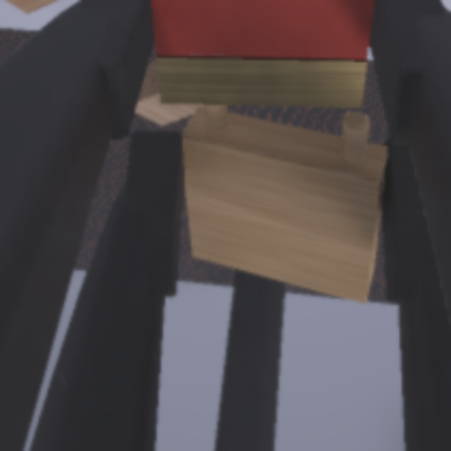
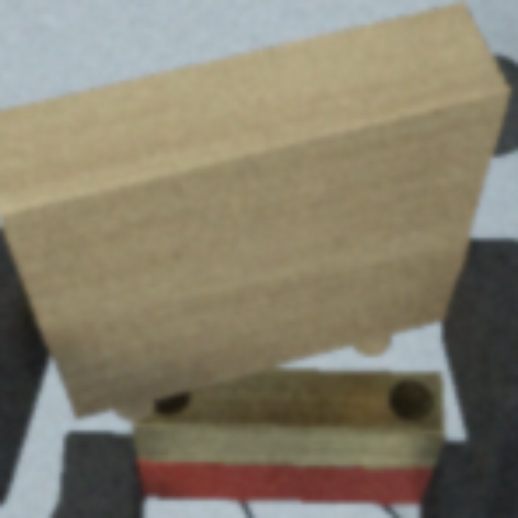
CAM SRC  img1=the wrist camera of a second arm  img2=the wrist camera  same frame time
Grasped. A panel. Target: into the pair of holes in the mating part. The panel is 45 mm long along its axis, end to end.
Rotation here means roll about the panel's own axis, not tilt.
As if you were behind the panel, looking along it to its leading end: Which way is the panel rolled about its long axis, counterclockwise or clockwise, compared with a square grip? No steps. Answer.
counterclockwise
